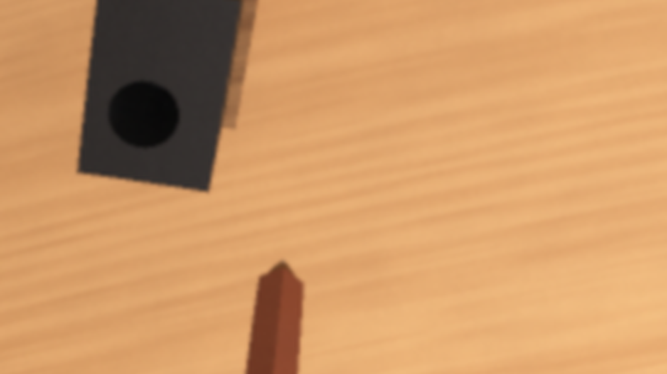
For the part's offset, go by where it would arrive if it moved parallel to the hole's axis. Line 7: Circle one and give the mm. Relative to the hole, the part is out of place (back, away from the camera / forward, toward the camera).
Forward, toward the camera, 11.9 mm

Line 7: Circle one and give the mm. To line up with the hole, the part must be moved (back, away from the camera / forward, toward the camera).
Back, away from the camera, 11.9 mm

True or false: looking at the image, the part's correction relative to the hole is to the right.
False
